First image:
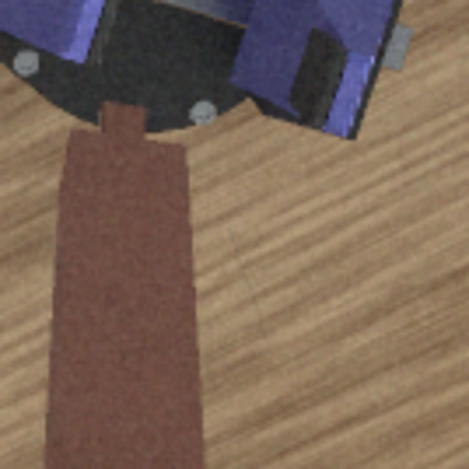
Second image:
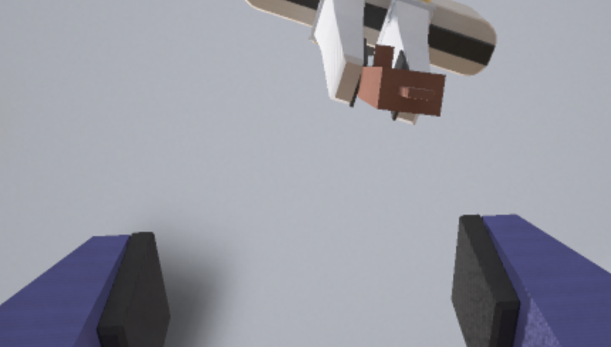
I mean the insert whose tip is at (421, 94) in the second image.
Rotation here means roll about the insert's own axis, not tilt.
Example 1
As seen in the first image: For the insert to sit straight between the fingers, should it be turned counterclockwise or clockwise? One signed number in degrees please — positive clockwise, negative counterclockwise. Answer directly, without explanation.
-10
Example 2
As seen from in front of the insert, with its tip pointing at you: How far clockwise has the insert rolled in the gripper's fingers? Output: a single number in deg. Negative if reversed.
-10
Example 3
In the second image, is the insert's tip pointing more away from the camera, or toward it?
Toward
